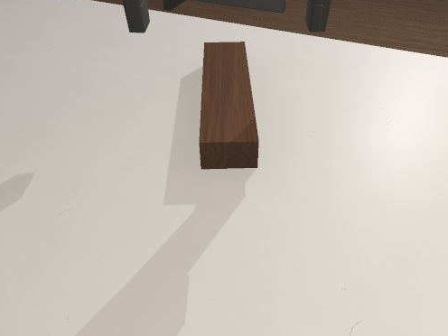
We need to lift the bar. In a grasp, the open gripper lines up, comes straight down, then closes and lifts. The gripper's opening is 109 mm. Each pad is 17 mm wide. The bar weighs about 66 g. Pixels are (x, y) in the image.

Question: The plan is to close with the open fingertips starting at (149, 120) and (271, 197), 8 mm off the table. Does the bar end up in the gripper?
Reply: No.
